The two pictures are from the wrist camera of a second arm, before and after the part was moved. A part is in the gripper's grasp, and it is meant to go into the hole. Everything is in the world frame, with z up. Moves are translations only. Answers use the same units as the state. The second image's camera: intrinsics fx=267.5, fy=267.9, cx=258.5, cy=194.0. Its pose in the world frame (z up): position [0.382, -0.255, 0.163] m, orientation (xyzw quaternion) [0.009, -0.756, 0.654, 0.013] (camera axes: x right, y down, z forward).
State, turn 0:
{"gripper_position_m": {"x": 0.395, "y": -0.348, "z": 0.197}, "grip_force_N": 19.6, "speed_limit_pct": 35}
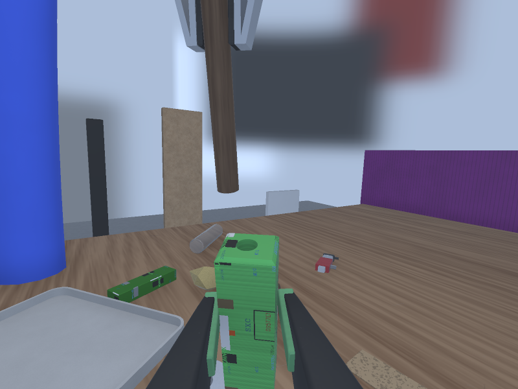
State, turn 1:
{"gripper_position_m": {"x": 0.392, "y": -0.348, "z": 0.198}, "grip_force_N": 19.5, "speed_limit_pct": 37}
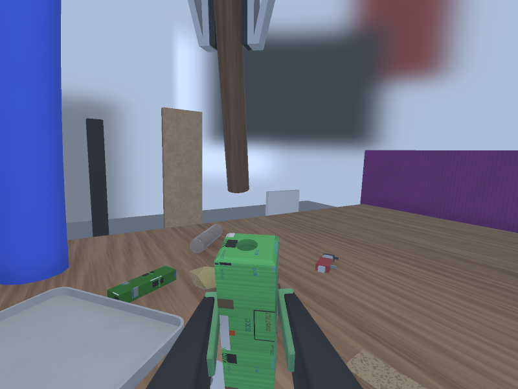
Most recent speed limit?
37%
